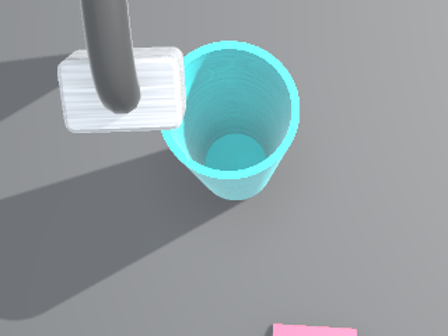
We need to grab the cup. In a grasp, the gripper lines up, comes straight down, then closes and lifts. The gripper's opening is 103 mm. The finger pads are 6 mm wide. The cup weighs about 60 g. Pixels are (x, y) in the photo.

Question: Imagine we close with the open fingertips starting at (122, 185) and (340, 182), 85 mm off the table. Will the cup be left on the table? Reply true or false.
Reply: true
